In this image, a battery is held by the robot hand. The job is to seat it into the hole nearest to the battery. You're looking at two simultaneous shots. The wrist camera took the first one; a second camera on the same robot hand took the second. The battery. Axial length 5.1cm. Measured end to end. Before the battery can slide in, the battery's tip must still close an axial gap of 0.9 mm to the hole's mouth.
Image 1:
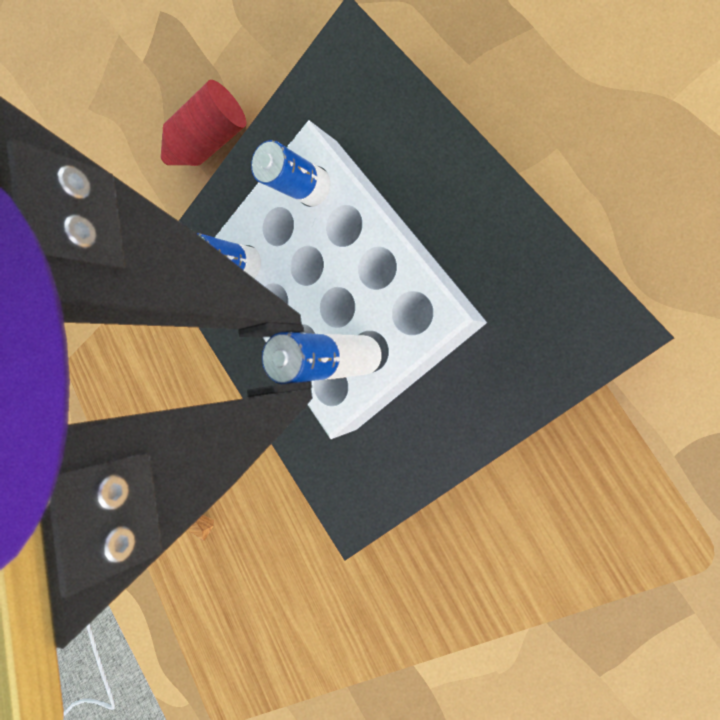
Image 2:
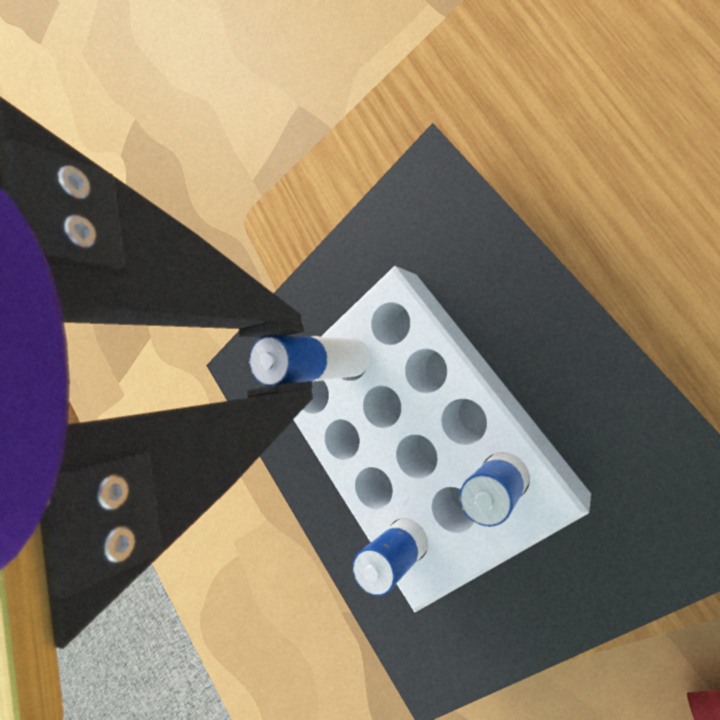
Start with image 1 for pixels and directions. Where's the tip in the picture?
(363, 355)
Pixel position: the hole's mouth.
(369, 351)
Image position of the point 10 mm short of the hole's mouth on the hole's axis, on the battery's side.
(357, 352)
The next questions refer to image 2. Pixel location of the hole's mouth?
(349, 360)
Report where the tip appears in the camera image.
(353, 357)
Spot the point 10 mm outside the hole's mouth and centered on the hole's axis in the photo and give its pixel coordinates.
(336, 360)
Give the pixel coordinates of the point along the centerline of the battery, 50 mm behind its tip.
(268, 360)
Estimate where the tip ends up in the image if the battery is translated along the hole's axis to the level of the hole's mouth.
(354, 357)
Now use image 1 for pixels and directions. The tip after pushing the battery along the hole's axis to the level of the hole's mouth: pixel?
(364, 355)
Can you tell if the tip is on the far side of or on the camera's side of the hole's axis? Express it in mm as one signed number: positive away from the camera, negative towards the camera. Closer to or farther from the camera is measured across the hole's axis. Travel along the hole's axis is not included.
2
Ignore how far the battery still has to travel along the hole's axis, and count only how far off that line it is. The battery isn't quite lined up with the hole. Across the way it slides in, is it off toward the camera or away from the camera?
away
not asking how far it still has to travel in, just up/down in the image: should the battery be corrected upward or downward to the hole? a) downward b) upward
b
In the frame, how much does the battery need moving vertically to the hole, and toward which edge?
1 mm, toward the top edge
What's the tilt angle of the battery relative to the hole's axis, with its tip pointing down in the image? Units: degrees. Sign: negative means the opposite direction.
1
